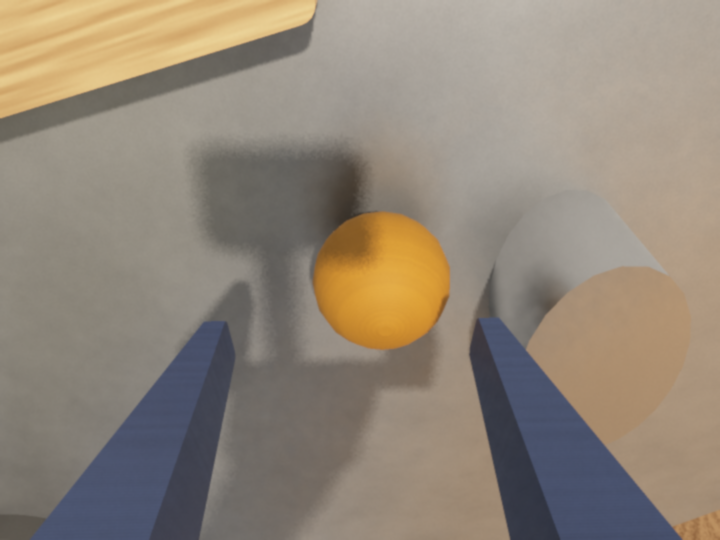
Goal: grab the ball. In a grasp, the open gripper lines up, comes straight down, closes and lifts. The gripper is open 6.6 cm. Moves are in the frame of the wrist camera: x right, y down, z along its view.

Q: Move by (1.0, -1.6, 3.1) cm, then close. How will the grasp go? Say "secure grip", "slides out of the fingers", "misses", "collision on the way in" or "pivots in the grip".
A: secure grip

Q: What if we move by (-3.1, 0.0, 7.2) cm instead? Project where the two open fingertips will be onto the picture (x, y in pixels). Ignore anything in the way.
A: (208, 312) and (360, 310)

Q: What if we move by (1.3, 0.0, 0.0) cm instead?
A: (279, 337) and (520, 334)

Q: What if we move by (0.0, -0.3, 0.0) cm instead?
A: (231, 325) and (472, 322)

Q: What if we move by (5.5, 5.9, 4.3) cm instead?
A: (413, 480) and (591, 476)

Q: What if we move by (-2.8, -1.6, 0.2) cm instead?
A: (133, 278) and (372, 275)

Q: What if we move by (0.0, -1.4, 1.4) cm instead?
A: (244, 283) and (461, 281)

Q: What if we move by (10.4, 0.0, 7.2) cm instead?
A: (518, 312) and (668, 310)
